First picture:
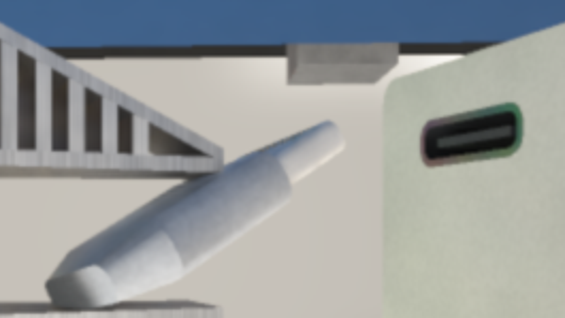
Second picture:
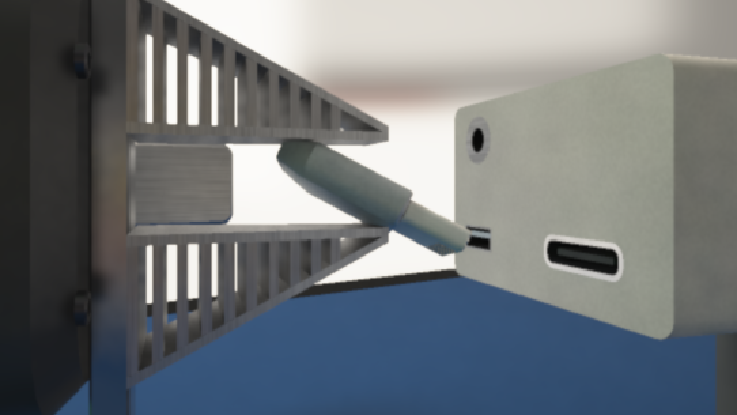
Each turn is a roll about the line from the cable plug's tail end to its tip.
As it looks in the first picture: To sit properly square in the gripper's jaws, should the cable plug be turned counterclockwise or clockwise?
clockwise
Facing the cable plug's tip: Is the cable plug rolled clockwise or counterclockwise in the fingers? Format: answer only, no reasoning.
clockwise
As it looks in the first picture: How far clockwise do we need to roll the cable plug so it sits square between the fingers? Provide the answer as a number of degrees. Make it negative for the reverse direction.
11
